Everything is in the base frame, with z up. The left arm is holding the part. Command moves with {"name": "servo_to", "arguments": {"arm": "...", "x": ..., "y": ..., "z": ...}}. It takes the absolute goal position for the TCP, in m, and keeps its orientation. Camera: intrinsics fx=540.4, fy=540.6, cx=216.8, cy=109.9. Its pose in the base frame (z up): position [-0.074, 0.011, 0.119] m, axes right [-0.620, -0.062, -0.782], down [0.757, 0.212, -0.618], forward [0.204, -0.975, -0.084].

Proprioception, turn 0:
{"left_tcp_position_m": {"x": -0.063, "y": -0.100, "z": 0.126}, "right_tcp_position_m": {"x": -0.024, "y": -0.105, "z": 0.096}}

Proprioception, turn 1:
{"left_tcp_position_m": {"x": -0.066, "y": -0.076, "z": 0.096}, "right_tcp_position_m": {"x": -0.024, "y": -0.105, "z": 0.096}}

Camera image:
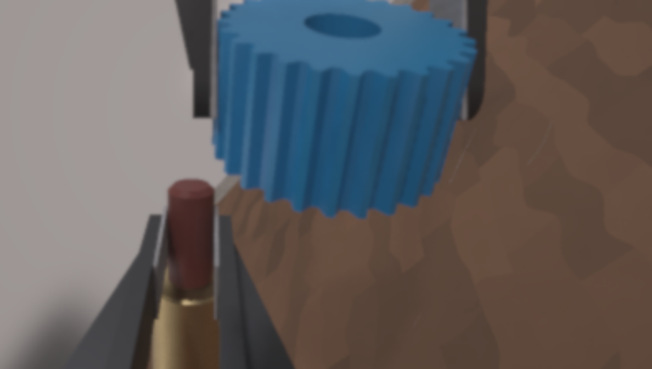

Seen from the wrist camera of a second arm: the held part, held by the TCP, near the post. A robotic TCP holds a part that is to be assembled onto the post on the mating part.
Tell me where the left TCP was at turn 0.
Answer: {"x": -0.063, "y": -0.100, "z": 0.126}
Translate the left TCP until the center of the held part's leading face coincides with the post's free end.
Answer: {"name": "servo_to", "arguments": {"arm": "left", "x": -0.038, "y": -0.100, "z": 0.106}}
